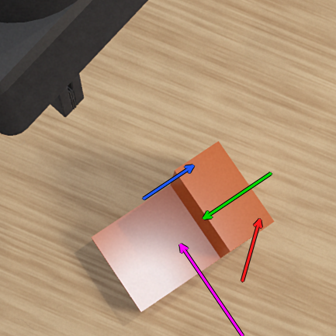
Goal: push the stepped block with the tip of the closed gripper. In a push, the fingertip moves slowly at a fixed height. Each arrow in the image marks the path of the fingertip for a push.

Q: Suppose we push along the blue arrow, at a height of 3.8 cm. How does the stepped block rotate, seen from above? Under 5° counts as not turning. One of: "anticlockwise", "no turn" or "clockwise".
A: clockwise

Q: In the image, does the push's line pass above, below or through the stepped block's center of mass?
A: Above it

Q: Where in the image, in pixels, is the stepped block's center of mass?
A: (196, 219)

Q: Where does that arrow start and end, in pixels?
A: From (143, 198) to (192, 166)
